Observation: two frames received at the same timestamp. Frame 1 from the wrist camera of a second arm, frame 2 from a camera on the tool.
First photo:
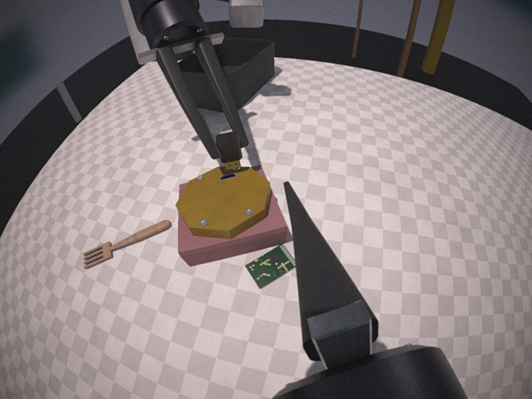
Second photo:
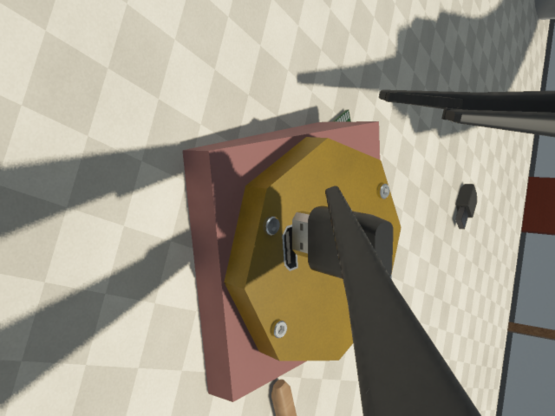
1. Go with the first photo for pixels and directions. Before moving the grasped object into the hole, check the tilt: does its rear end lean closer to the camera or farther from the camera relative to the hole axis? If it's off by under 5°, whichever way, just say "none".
none
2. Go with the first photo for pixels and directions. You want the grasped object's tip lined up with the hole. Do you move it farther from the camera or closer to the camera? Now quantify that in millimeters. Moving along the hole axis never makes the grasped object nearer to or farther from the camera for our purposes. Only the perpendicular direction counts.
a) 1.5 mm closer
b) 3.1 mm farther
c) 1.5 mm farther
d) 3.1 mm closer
d
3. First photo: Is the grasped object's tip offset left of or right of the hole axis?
right
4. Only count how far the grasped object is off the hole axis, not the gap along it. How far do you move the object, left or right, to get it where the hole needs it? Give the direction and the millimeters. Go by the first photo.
7.1 mm left
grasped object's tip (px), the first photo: (233, 167)
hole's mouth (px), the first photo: (227, 176)
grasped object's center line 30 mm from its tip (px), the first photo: (227, 138)
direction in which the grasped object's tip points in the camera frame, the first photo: [0.10, 0.72, 0.68]
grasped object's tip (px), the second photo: (296, 233)
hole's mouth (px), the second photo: (289, 248)
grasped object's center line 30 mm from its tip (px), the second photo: (372, 250)
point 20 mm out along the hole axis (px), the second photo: (335, 259)
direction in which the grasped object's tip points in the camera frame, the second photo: [-0.69, -0.13, 0.71]
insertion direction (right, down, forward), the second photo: [-0.69, -0.11, 0.71]
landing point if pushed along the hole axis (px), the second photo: (281, 229)
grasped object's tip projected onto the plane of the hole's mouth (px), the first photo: (234, 173)
